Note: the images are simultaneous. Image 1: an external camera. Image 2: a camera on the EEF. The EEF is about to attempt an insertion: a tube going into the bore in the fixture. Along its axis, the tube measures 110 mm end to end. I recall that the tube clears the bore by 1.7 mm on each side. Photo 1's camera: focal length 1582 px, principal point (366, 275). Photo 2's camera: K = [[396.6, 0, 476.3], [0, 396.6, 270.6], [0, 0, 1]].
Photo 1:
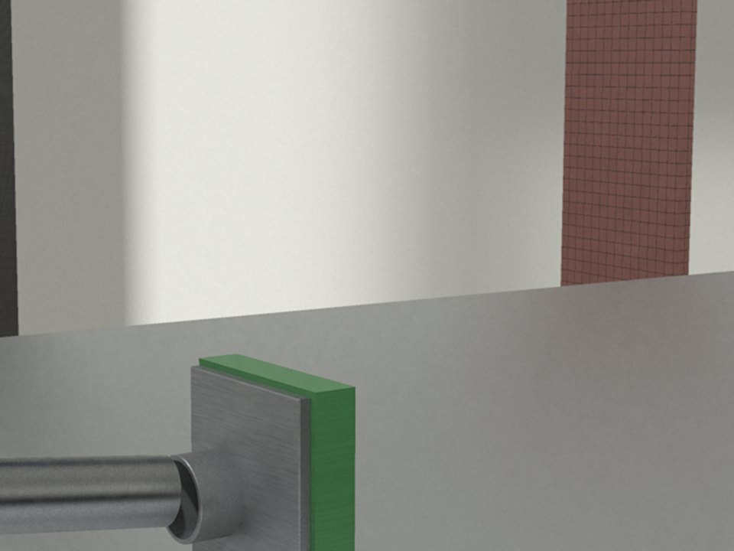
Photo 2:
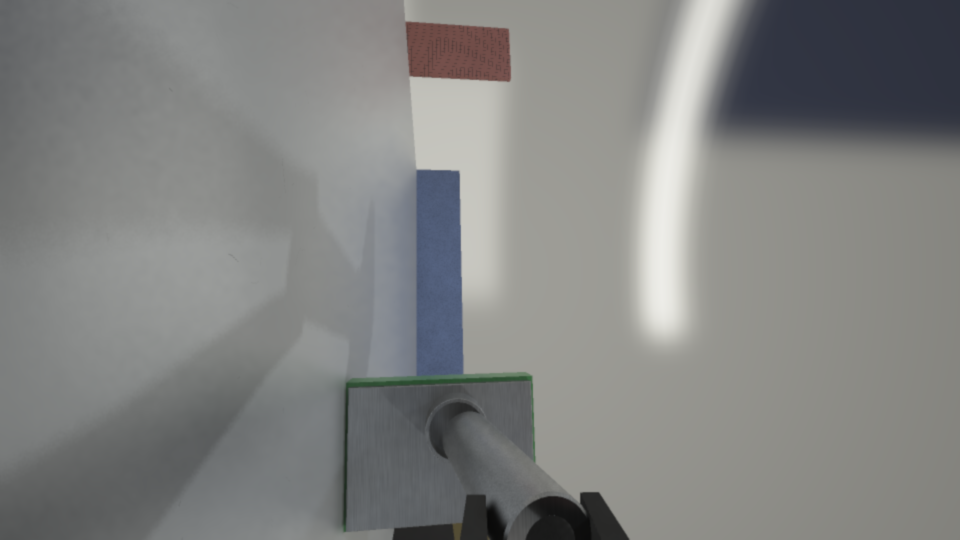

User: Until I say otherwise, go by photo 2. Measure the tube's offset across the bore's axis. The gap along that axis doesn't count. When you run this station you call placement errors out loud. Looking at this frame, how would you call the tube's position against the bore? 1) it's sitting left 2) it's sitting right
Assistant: 2
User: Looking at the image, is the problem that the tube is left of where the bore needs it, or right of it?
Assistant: It's right of it.
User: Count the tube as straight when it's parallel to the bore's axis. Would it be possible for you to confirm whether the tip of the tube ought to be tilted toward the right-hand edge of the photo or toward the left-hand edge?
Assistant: It ought to be tilted toward the right-hand edge.
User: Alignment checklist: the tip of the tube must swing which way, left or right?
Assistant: right
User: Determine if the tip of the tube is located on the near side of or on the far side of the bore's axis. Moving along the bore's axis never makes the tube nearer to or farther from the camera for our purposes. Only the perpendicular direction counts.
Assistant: far side
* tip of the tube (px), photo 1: (162, 490)
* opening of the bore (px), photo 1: (178, 499)
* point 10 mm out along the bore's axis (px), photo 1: (157, 503)
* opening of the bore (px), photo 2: (457, 431)
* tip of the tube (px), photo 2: (468, 438)
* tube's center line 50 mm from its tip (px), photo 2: (493, 471)
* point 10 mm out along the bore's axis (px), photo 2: (458, 436)
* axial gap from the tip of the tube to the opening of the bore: 8.3 mm
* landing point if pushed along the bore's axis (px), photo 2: (466, 434)
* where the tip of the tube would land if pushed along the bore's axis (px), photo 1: (180, 487)
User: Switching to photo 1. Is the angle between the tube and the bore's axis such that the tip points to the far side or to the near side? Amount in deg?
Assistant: far side, 2°
